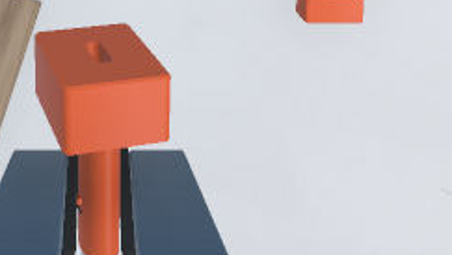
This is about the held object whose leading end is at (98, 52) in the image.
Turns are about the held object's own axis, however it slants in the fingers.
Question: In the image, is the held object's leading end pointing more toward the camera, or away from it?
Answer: Toward

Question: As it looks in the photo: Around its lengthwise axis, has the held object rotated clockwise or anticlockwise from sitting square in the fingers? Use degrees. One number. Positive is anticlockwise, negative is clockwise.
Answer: 15

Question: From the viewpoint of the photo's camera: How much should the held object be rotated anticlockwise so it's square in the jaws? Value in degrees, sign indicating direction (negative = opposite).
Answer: -15
